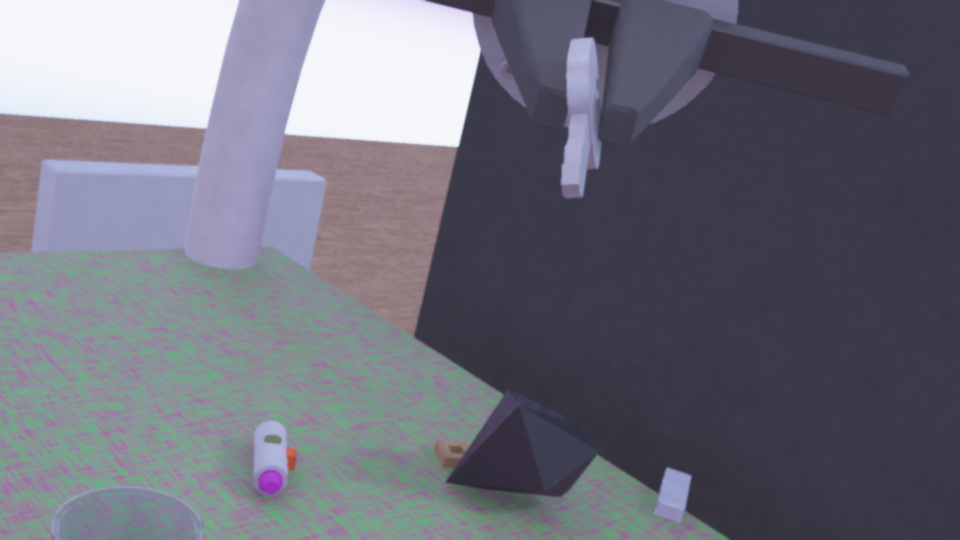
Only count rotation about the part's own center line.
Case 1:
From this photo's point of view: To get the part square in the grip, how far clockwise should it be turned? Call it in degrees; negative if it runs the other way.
+19.1
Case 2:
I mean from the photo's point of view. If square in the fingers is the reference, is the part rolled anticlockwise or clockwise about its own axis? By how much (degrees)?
19.1° anticlockwise
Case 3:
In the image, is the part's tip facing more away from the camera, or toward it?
Toward
